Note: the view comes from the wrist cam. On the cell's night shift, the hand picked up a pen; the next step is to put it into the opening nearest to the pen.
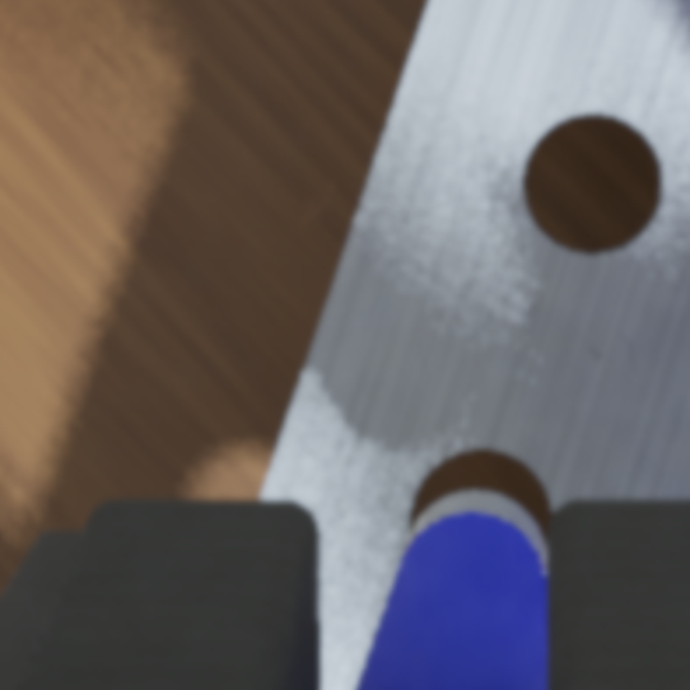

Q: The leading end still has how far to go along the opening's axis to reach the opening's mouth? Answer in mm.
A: Hard to tell from nearly end-on: roughly 12 to 31 mm. A side view would help.
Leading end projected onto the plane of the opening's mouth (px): (482, 521)
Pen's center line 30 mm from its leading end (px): (459, 658)
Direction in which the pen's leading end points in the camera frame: [0.00, 0.11, 0.99]
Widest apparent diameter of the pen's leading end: 112 px
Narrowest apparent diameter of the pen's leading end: 109 px
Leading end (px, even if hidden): (475, 561)
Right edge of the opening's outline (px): (553, 521)
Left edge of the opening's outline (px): (409, 521)
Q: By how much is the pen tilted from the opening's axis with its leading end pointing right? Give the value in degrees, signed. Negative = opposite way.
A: 0
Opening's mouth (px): (481, 521)
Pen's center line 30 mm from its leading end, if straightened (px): (458, 659)
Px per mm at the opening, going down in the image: 14.9
